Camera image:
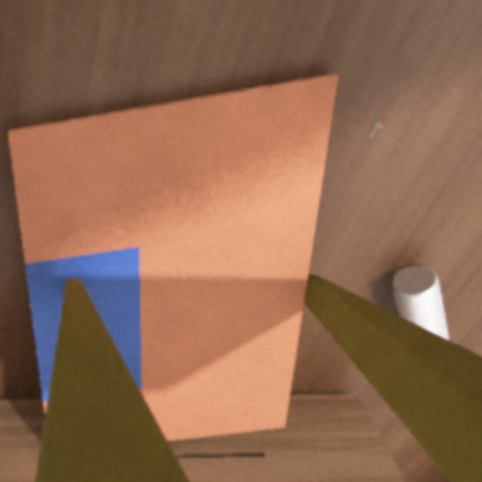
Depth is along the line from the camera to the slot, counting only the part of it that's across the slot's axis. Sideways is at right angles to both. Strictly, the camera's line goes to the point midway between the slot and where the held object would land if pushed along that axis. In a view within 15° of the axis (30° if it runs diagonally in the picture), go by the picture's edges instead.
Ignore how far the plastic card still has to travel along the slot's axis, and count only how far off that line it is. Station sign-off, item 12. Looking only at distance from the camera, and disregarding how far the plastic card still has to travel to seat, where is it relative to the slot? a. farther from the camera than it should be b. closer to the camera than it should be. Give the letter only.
a

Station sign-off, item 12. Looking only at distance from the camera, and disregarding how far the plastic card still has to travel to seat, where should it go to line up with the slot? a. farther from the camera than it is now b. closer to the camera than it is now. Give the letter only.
b

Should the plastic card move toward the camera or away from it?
toward

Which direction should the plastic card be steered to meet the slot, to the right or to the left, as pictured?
It should be steered to the left.

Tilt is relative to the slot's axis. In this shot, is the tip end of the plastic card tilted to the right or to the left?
It's tilted to the right.

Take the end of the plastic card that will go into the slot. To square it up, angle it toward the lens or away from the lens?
Away from the lens

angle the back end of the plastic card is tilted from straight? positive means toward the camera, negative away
-2°

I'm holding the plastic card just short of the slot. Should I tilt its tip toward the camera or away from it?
Away from the camera.
